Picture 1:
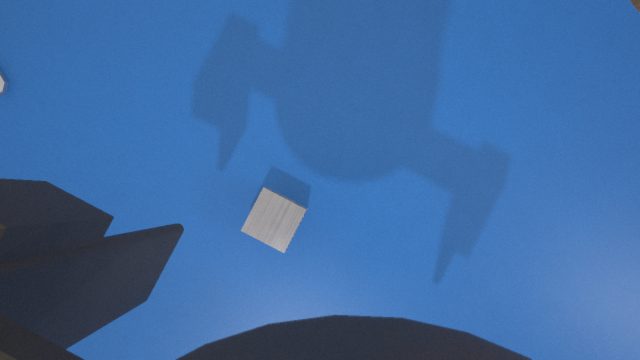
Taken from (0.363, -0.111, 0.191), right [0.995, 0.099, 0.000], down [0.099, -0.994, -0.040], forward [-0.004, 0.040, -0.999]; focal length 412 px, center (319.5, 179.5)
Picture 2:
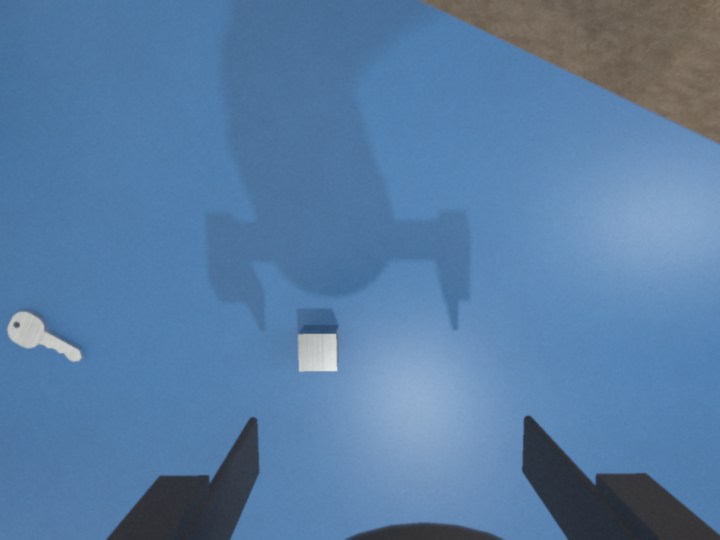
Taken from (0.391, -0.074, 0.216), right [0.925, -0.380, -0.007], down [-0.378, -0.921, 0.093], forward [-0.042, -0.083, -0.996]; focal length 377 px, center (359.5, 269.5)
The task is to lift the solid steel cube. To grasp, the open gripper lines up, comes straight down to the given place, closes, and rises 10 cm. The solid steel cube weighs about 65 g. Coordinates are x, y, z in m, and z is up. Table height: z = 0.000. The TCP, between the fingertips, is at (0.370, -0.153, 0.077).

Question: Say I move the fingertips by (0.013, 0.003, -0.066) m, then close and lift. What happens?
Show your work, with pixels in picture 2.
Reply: Open fingertips: (310, 366) and (492, 365)
Their height above the table: 0.011 m
Way in: a finger hits the solid steel cube at (305, 352).
Answer: A finger hits the solid steel cube on the way in.

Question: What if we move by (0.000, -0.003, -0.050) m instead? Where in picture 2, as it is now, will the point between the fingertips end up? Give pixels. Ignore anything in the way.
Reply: (385, 396)

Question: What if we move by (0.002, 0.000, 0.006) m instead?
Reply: (396, 450)

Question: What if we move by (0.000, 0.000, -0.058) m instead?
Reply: (382, 385)

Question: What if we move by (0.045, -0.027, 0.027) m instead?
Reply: (559, 517)

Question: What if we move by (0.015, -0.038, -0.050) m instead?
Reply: (436, 445)

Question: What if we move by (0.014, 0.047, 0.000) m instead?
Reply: (378, 321)

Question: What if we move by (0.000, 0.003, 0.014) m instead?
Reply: (390, 460)

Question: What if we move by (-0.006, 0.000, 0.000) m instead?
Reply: (375, 450)
